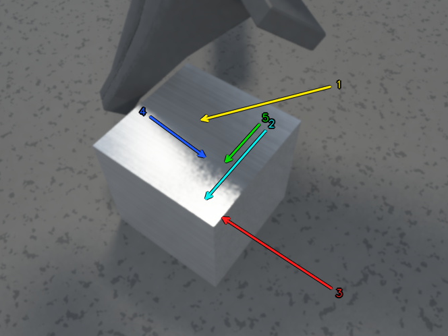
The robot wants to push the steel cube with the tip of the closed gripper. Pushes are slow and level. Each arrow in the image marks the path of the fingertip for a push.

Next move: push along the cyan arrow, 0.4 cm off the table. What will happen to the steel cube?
It slides along with almost no turn.
